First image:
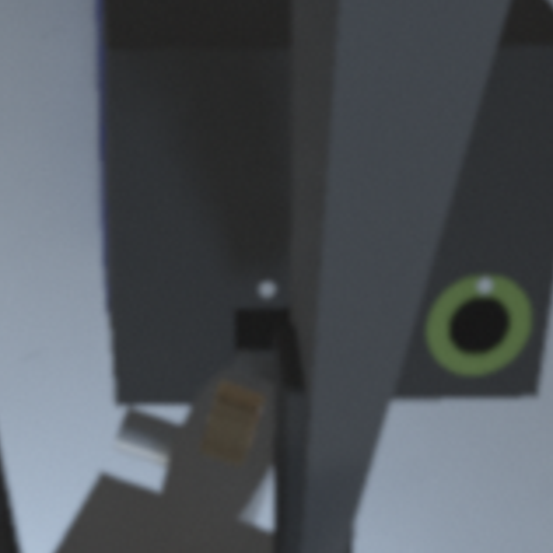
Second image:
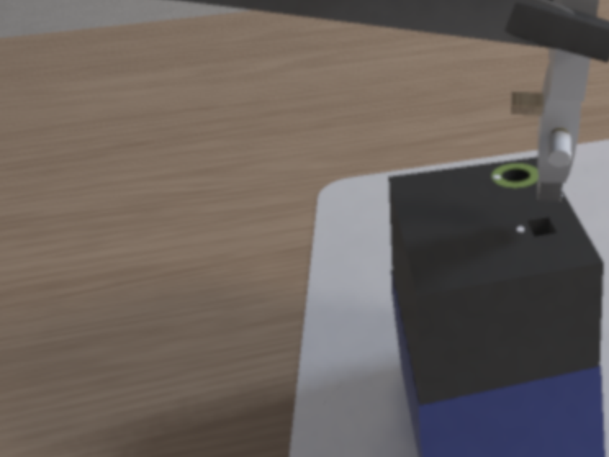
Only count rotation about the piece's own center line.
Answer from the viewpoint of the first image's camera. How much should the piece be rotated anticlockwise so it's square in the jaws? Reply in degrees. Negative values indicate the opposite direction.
18
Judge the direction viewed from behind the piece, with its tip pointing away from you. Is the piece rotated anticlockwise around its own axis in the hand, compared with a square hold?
no
